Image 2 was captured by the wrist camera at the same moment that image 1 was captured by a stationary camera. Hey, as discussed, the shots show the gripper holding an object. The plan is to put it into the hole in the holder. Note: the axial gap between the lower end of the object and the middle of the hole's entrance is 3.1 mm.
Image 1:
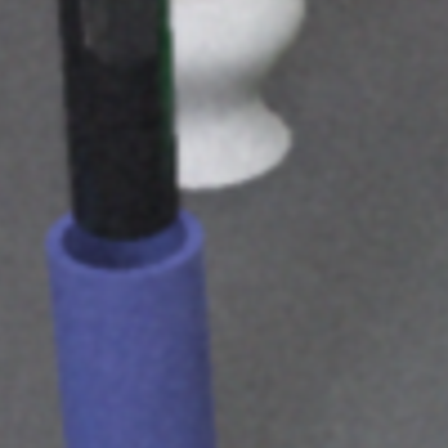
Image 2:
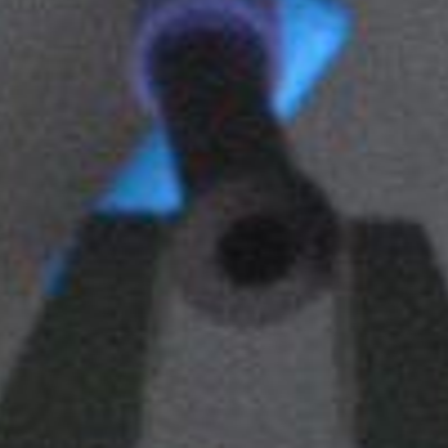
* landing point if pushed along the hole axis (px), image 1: [128, 237]
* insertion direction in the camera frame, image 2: [-0.06, -0.30, 0.95]
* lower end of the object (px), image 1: [125, 209]
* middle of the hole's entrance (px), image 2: [207, 66]
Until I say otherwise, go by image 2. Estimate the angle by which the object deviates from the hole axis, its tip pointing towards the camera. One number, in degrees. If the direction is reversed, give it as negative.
1
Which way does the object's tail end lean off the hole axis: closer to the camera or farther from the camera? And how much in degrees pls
farther, 1°
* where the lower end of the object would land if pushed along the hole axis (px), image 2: [207, 62]
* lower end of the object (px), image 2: [208, 76]
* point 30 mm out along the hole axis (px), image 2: [209, 217]
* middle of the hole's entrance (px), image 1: [124, 237]
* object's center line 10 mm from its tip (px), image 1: [121, 123]
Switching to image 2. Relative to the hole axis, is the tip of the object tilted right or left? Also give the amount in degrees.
left, 6°
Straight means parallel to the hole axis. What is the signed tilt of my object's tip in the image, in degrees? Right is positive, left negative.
-6°
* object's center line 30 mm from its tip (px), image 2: [252, 235]
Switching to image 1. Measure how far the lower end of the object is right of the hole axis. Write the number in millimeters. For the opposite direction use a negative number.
0
